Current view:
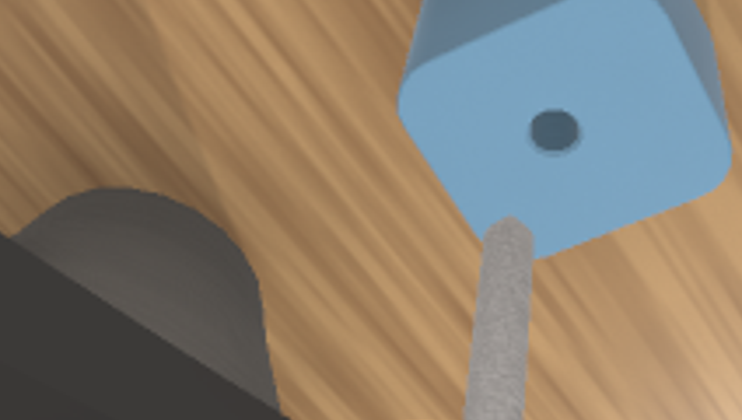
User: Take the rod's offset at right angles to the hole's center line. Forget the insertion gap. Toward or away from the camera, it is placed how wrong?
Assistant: Too much toward the camera

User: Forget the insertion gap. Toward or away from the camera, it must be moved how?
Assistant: Away from the camera

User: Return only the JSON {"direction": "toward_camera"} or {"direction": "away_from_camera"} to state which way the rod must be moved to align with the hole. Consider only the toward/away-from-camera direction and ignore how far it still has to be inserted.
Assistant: {"direction": "away_from_camera"}

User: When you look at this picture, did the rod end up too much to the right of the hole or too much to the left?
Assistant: left
